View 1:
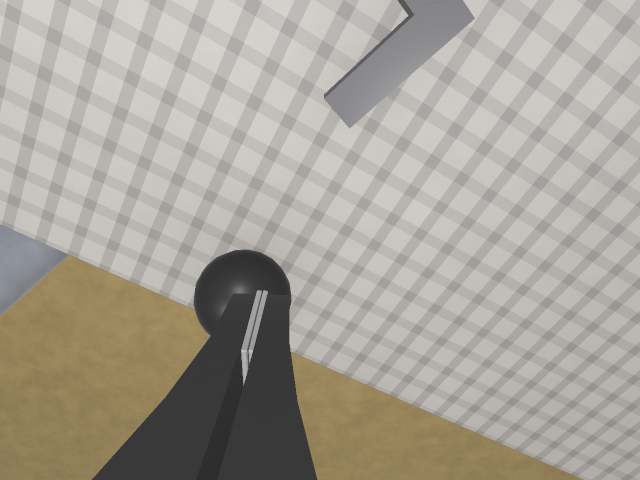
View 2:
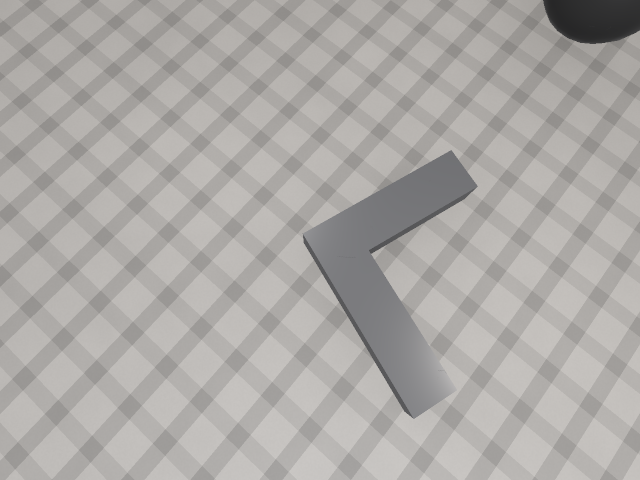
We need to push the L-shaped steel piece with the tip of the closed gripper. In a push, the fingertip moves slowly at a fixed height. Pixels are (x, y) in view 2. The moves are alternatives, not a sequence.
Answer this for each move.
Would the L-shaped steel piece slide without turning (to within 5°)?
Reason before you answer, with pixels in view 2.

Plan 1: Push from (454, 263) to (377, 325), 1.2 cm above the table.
Center of mass: (387, 265)
Looking along the push, its line passes 1.7 cm left of the center of mass.
Pushing on the left turns it clockwise.
Answer: No.

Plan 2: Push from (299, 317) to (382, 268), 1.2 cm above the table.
Center of mass: (387, 265)
The line of the push goes through the center of mass.
That leaves almost no lever to turn it.
Answer: Yes.

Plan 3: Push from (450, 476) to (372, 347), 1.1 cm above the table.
Center of mass: (387, 265)
Looking along the push, its line passes 2.4 cm left of the center of mass.
Pushing on the left turns it clockwise.
Answer: No.

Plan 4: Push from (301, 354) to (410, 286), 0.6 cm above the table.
Center of mass: (387, 265)
Looking along the push, its line passes 1.3 cm right of the center of mass.
Pushing on the right turns it counterclockwise.
Answer: No.

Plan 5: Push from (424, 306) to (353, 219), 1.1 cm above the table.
Center of mass: (387, 265)
Looking along the push, its line passes 0.1 cm right of the center of mass.
That leaves almost no lever to turn it.
Answer: Yes.

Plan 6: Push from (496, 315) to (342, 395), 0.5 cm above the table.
Center of mass: (387, 265)
Looking along the push, its line passes 4.0 cm left of the center of mass.
Pushing on the left turns it clockwise.
Answer: No.

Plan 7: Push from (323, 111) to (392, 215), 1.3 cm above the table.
Center of mass: (387, 265)
Looking along the push, its line passes 1.3 cm left of the center of mass.
Pushing on the left turns it clockwise.
Answer: No.

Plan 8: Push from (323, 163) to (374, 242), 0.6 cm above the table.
Center of mass: (387, 265)
Looking along the push, its line passes 0.1 cm left of the center of mass.
That leaves almost no lever to turn it.
Answer: Yes.
